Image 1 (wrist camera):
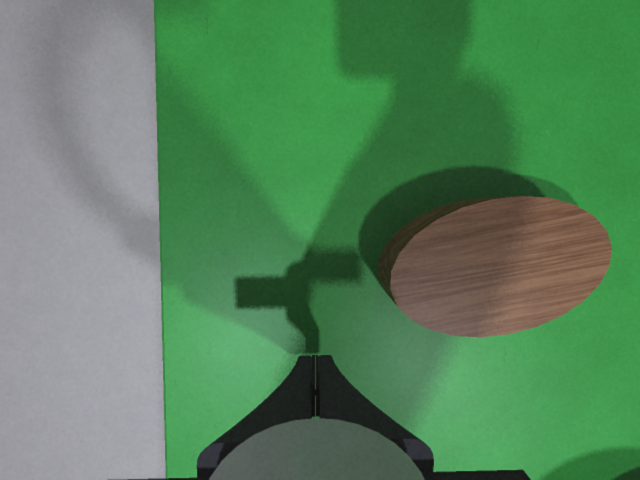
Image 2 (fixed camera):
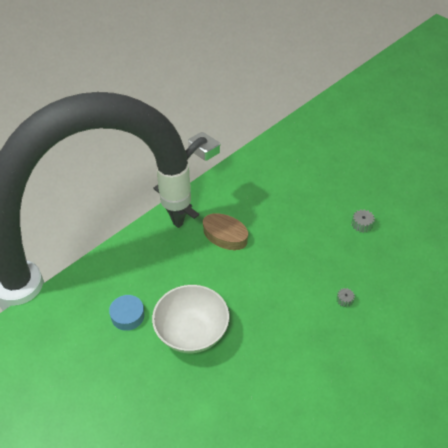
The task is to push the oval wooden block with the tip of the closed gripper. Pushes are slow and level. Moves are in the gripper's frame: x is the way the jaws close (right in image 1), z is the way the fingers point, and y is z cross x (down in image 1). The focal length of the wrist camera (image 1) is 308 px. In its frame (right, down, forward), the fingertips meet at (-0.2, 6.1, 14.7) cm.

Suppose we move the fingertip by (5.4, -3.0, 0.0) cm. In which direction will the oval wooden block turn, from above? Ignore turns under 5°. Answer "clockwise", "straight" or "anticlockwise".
straight
